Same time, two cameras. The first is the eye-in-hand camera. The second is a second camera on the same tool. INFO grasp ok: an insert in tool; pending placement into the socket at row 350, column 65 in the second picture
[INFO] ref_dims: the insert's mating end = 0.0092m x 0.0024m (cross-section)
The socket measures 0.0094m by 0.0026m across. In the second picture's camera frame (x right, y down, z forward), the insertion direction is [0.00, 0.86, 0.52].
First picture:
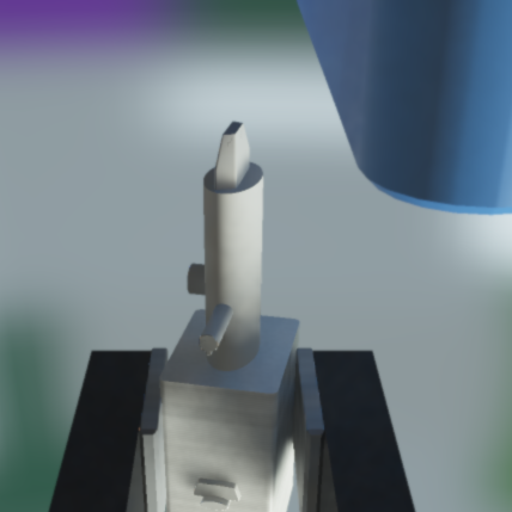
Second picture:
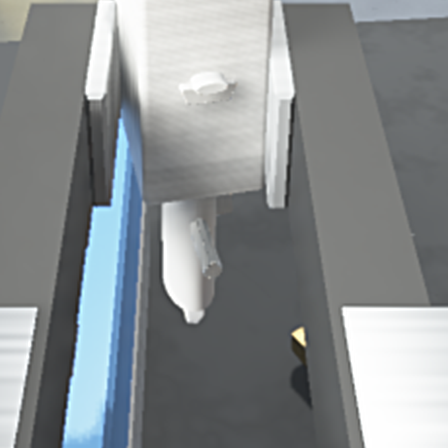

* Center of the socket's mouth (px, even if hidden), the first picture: [394, 95]
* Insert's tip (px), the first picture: [233, 128]
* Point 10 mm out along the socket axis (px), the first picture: [385, 185]
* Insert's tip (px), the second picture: [189, 308]
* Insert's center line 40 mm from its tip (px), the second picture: [188, 71]
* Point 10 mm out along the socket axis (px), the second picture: [60, 299]
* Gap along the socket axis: 4 mm
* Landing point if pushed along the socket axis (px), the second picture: [189, 331]
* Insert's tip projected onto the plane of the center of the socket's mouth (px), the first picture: [233, 87]
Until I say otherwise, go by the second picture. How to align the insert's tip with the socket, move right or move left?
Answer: Left
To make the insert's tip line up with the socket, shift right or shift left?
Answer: Left
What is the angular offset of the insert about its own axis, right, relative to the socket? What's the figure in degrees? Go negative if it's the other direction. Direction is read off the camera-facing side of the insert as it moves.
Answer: +12
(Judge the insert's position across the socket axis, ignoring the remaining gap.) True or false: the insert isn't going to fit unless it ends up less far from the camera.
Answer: True
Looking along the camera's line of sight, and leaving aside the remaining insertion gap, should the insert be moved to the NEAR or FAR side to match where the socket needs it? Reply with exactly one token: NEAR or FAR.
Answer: NEAR
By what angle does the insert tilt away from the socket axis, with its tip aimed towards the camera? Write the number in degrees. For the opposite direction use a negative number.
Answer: 0
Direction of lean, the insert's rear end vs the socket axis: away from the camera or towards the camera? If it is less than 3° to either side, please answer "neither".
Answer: neither
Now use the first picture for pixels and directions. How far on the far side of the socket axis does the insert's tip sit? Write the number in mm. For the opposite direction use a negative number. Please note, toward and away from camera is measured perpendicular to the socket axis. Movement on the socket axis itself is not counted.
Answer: +2
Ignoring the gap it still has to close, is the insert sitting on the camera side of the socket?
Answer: No
